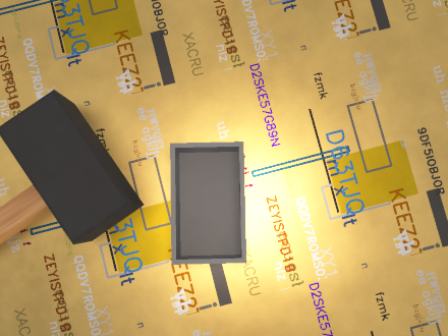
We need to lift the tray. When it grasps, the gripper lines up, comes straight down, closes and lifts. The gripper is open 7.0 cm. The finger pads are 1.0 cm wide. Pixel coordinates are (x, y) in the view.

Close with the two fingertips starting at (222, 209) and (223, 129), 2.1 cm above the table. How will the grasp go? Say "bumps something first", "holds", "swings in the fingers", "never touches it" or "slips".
holds
